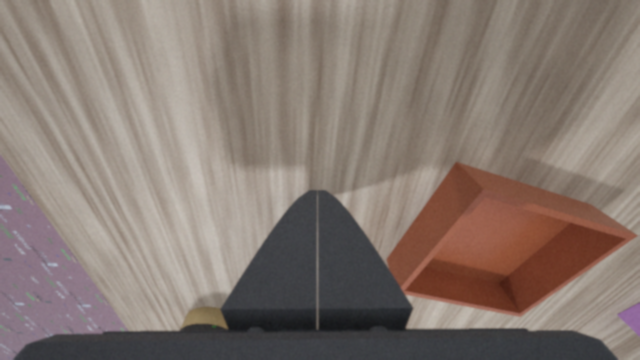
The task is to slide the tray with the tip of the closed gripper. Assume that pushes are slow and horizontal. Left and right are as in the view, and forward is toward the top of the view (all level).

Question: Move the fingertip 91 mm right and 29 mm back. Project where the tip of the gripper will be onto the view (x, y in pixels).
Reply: [449, 230]

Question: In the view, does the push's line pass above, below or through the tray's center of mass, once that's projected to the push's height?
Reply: Through it

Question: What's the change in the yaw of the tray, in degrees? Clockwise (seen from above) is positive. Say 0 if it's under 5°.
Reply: 0
